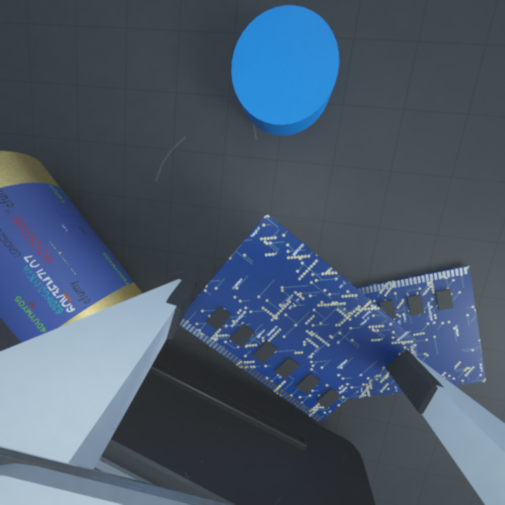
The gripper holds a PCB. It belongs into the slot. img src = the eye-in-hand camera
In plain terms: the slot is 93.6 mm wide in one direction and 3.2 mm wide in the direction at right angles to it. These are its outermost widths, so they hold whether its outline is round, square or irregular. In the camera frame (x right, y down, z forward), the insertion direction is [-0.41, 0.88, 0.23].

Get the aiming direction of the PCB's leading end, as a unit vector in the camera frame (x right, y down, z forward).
[-0.63, 0.74, 0.24]

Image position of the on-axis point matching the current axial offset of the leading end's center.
[237, 367]

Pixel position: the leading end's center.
[251, 374]

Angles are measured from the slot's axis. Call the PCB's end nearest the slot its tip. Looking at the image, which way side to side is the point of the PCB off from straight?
Left

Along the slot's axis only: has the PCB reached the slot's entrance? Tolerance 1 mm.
no

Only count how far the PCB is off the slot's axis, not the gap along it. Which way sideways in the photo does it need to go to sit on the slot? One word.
left

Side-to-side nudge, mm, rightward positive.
-7.7 mm

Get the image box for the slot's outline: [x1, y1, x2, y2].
[141, 356, 302, 441]

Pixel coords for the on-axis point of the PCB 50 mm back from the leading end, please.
[320, 305]

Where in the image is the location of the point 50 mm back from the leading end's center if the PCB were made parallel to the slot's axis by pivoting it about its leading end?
[296, 289]

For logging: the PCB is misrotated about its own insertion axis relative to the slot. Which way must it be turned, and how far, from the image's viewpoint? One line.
clockwise 8 degrees

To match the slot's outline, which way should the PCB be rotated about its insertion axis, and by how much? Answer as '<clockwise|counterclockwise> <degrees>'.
clockwise 8

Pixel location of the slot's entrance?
[221, 397]

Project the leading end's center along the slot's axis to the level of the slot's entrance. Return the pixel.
[235, 404]

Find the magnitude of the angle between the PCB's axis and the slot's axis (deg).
15°
